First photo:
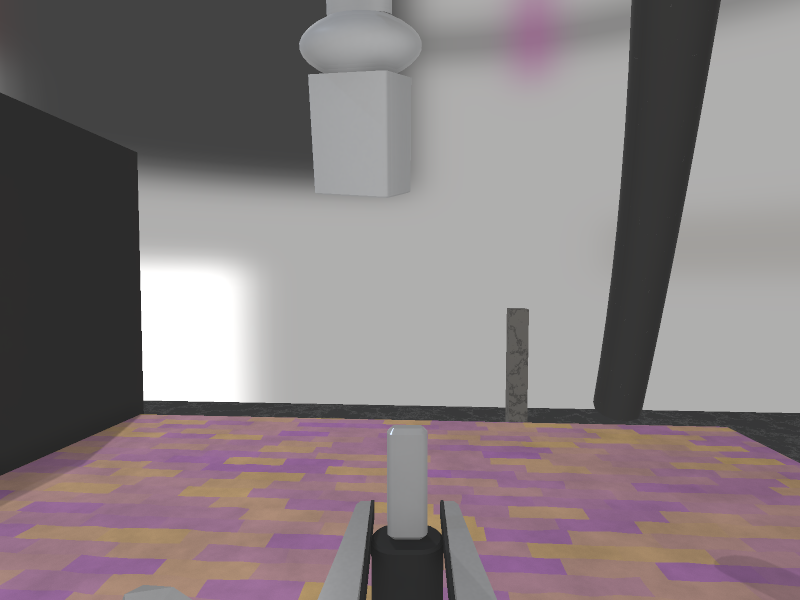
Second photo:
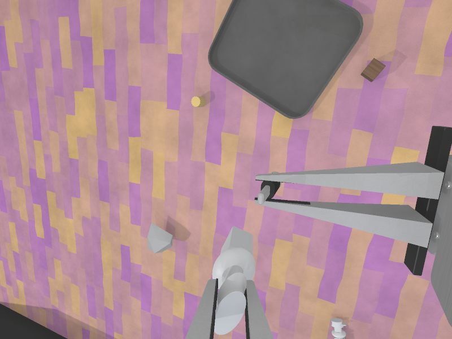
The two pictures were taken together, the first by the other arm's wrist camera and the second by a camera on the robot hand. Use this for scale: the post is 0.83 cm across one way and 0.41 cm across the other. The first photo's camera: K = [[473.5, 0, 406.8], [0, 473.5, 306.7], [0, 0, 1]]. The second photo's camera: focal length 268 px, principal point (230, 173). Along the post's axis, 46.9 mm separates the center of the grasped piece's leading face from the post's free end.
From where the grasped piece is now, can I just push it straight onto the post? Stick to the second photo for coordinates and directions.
No. Swing the grasped piece's tail end 15.2° left, pivoting on its leading end. Twist it 23.1° counterclockwise, as seen from its tail end. Move the grasped piece 1.2 mm right and 8.6 mm up in the image. Then guide it straight on.

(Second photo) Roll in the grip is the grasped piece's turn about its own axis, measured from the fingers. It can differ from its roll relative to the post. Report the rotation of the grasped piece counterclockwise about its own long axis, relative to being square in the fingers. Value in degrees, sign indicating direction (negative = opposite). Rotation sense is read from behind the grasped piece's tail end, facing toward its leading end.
-23.6
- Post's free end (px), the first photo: (407, 426)
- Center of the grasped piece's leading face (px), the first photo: (363, 193)
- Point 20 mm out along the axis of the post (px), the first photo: (407, 328)
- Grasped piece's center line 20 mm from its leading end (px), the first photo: (360, 81)
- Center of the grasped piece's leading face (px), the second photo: (236, 242)
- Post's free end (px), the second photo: (260, 199)
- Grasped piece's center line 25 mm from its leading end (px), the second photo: (233, 269)
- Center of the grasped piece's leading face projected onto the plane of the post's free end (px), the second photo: (258, 211)
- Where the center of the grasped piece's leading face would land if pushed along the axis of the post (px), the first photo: (365, 425)

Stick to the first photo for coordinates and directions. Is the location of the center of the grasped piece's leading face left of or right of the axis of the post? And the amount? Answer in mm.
8.5 mm left

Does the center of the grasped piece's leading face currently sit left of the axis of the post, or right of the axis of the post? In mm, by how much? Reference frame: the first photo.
8.5 mm left
